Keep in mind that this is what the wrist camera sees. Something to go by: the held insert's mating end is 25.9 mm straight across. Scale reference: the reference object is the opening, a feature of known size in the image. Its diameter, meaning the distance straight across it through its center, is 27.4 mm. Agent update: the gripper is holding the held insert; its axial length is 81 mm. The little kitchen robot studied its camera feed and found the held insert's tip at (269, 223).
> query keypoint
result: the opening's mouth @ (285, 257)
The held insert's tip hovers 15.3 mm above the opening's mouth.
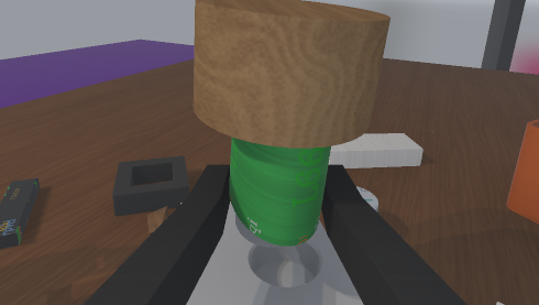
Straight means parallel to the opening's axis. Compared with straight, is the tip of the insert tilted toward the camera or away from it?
The tip is tilted 2° away from the camera.

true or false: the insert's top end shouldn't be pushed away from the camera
false

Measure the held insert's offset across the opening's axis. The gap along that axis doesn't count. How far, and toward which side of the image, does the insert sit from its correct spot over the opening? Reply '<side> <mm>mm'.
left 7mm

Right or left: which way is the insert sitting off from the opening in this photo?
left

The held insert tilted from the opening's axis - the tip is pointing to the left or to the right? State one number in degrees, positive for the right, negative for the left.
-3

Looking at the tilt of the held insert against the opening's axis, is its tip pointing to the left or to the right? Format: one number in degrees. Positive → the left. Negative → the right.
3

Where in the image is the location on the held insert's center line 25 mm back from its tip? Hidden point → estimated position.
(275, 166)

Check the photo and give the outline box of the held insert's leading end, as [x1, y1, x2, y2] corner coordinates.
[236, 203, 301, 247]

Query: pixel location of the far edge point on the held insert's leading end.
(270, 204)

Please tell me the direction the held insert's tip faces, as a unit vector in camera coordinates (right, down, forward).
[-0.09, 0.94, 0.33]

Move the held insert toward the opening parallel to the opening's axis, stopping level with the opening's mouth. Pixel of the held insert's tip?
(268, 257)

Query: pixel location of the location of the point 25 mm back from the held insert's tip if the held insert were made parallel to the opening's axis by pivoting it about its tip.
(271, 164)
